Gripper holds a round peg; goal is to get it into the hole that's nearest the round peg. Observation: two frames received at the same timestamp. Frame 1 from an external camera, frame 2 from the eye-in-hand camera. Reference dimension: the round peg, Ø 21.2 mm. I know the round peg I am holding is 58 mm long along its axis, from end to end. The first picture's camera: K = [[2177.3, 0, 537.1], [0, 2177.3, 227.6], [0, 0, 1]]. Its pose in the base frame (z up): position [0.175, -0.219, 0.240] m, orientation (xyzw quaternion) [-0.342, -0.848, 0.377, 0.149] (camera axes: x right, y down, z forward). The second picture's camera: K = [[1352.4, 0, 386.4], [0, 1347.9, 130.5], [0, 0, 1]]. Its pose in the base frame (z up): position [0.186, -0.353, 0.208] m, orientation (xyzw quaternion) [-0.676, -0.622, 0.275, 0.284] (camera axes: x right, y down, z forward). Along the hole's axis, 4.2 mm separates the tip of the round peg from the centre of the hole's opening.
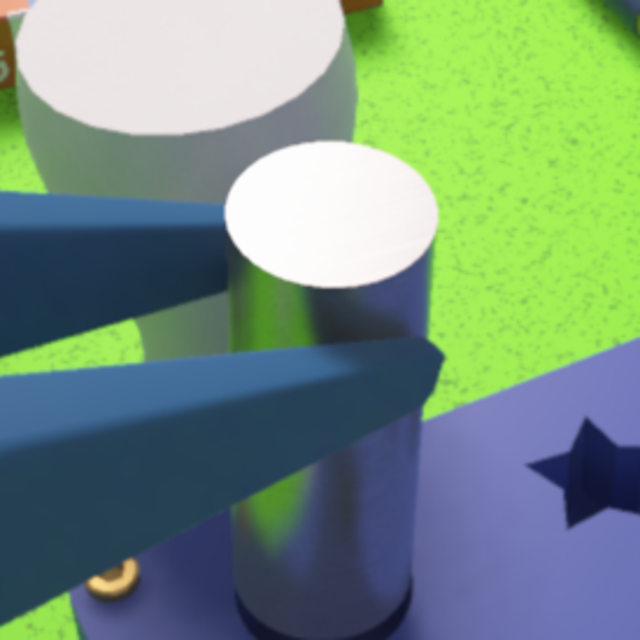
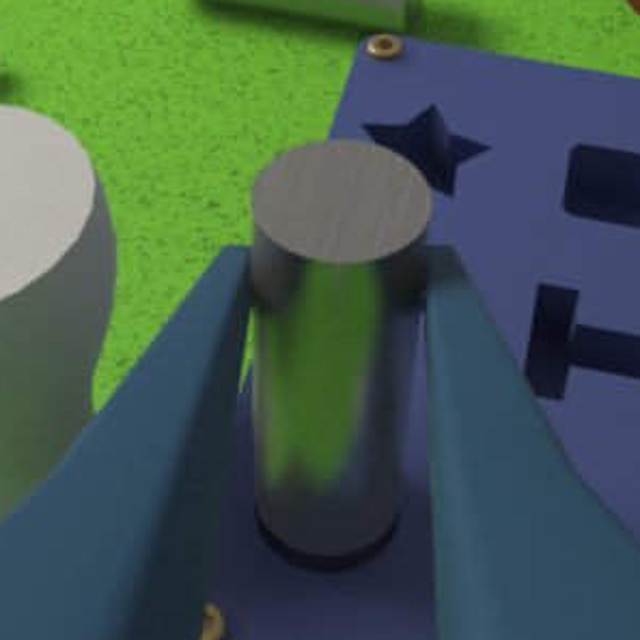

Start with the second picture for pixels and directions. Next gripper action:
Swing the round peg's back end 4° toward the camera, pivoting on its tip. Then push it straight in.
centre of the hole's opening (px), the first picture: (324, 587)
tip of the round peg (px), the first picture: (322, 567)
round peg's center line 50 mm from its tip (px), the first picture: (331, 267)
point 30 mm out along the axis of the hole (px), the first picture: (313, 431)
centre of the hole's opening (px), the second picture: (327, 505)
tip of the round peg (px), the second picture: (328, 490)
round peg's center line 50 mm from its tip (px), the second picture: (339, 245)
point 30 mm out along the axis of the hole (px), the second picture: (333, 386)
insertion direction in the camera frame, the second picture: [-0.05, 0.72, 0.70]
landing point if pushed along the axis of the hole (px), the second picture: (327, 505)
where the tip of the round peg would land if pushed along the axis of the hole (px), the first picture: (323, 587)
